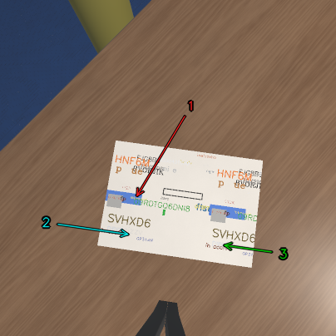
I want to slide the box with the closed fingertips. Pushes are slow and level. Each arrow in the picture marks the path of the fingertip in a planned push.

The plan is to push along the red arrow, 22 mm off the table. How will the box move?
It slides, and turns counterclockwise by about 35° (seen from above).
